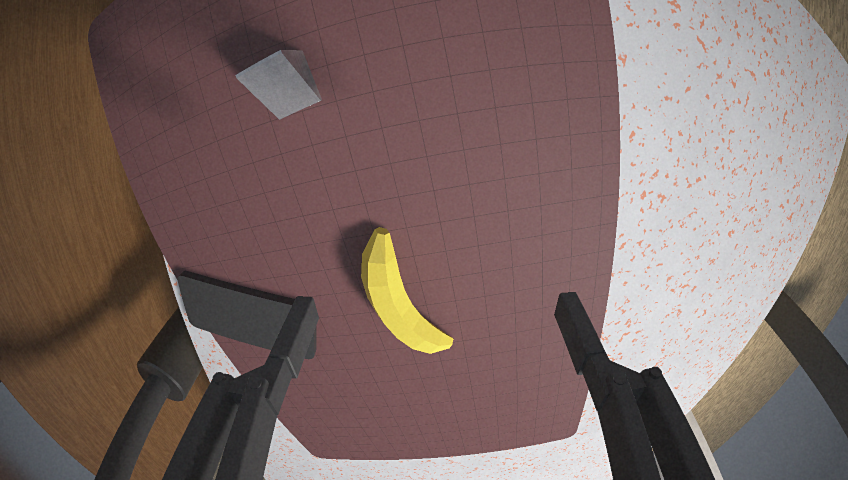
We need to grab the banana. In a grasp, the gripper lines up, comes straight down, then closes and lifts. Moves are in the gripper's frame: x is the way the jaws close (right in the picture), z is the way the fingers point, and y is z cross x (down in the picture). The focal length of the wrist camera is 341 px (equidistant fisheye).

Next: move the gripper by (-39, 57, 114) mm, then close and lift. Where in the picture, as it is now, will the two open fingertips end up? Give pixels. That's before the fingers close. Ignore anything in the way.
(324, 268) and (451, 267)

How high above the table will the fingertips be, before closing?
2 mm

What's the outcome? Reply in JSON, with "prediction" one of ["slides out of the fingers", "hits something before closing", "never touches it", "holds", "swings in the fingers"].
{"prediction": "holds"}

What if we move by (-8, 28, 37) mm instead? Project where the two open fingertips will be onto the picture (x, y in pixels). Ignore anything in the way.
(331, 303) and (514, 301)

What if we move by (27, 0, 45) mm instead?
(389, 252) and (577, 248)
